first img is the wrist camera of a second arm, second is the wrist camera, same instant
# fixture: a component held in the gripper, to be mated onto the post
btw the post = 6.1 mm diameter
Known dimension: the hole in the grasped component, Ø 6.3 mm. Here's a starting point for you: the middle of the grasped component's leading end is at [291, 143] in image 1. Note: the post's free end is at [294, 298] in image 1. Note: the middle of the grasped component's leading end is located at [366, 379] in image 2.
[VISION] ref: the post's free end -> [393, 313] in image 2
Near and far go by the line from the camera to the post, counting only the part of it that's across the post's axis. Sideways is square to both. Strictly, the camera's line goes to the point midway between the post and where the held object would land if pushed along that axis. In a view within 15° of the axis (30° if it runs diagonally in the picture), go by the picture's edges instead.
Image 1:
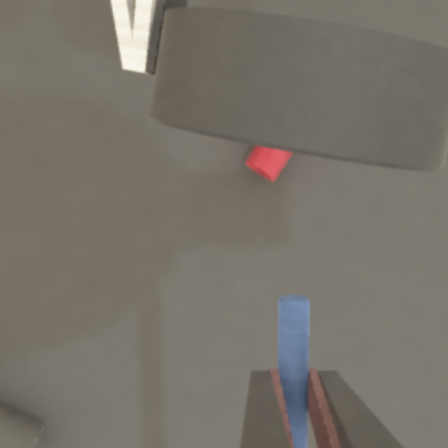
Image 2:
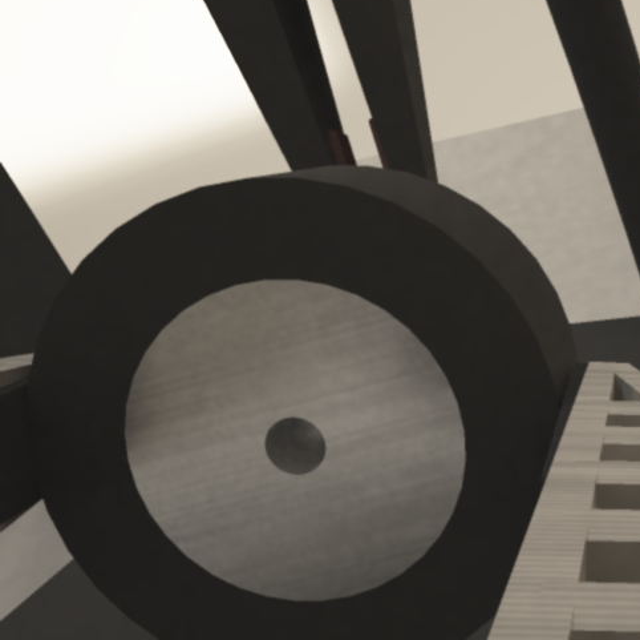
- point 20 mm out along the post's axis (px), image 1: [295, 196]
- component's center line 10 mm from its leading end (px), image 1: [301, 91]
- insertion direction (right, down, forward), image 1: [0.00, 0.99, 0.11]
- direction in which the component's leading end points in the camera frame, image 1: [-0.17, 0.97, 0.16]
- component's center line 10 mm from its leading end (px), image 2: [334, 409]
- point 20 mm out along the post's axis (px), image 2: [371, 350]
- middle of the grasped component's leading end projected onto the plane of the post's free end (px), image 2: [399, 317]
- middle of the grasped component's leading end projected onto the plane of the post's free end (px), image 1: [289, 296]
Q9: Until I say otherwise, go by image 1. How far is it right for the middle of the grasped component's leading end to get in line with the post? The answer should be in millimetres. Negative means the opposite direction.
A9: 0.9
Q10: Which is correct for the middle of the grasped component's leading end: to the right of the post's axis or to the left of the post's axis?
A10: left
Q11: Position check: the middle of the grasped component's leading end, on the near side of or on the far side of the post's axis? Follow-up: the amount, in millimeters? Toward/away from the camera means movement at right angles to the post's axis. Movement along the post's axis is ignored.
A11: far side, 0.9 mm
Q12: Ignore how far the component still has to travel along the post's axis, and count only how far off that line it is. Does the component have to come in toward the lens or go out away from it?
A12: in
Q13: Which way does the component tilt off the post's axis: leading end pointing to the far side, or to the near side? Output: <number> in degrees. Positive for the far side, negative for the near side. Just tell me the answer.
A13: 2
